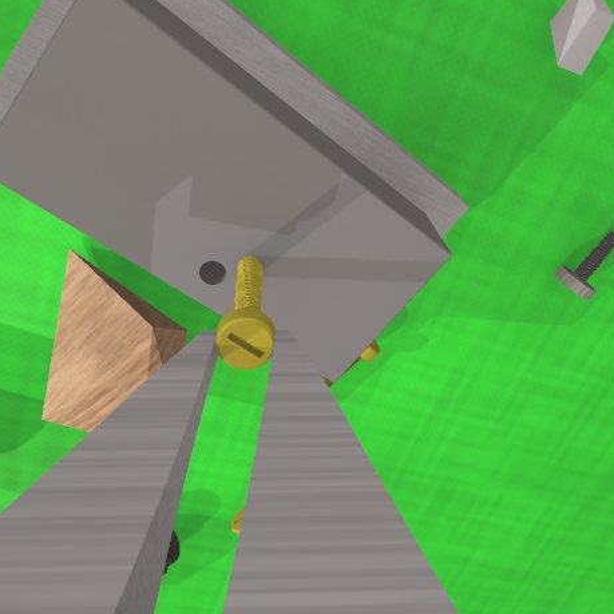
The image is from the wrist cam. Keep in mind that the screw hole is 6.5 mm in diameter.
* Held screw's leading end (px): (250, 266)
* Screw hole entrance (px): (212, 273)
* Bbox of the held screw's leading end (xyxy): [238, 255, 261, 277]
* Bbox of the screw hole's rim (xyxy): [199, 261, 226, 284]
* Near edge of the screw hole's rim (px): (213, 261)
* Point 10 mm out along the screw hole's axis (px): (210, 291)
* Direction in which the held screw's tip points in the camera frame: [-0.13, -0.43, 0.89]
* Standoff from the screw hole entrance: 0.3 mm
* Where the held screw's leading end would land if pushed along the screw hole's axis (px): (250, 266)
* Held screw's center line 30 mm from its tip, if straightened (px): (250, 328)
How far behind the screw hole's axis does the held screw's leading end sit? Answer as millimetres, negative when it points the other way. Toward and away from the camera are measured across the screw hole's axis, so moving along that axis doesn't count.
-2.5
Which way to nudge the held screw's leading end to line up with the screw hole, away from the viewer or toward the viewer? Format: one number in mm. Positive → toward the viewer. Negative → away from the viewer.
-2.5
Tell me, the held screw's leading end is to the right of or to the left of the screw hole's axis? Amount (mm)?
Right, 8.9 mm
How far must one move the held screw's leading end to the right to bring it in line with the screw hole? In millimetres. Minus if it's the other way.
-8.9
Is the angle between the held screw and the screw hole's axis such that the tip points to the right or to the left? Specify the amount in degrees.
Right, 1°
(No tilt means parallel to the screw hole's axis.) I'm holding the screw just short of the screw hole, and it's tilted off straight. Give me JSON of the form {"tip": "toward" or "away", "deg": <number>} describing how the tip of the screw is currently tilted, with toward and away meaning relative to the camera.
{"tip": "away", "deg": 3}
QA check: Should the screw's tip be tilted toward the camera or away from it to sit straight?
The tip should be tilted 3° toward the camera.
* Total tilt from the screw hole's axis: 3°
